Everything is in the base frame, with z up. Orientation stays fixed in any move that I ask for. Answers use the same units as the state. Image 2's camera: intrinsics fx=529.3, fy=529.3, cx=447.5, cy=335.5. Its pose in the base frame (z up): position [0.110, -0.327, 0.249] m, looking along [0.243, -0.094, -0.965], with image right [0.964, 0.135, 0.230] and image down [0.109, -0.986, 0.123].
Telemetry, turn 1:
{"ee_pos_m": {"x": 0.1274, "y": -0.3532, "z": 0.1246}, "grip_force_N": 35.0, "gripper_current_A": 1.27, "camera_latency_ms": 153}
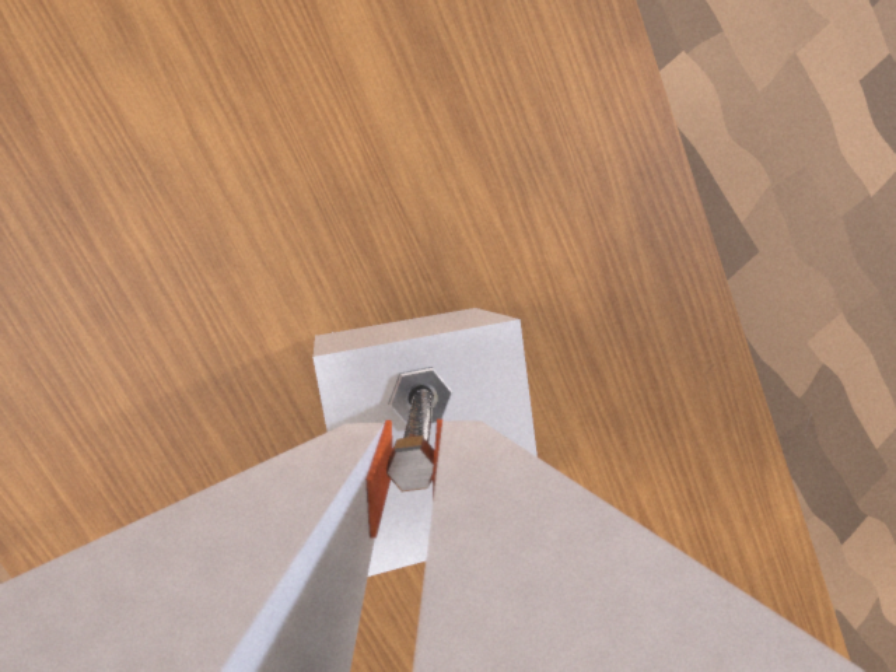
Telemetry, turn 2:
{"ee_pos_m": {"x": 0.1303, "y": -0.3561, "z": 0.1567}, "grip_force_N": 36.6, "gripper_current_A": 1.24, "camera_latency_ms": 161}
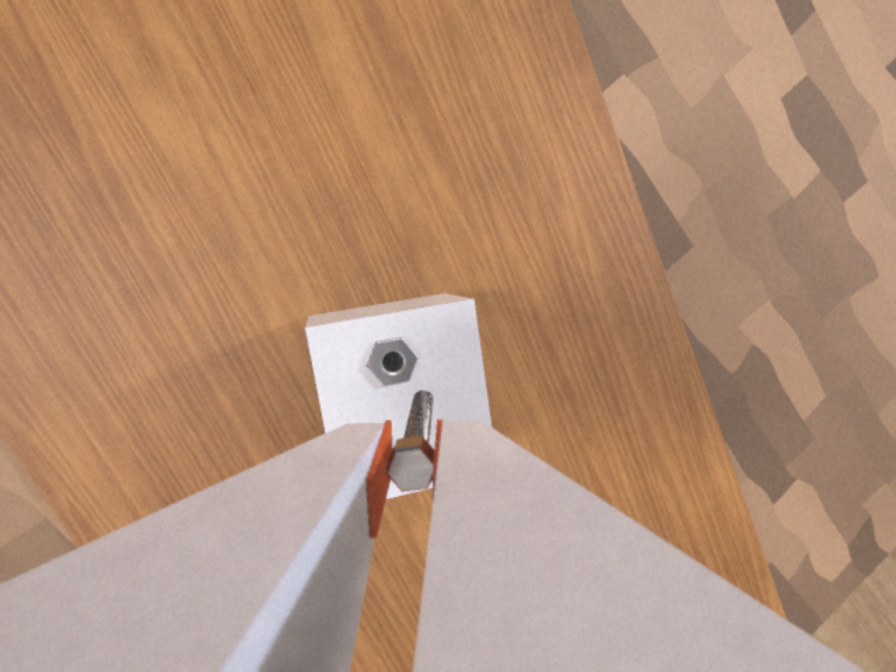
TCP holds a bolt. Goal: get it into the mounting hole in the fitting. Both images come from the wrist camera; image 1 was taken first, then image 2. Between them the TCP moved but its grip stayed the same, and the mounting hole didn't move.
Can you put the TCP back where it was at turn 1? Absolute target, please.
{"x": 0.1274, "y": -0.3532, "z": 0.1246}
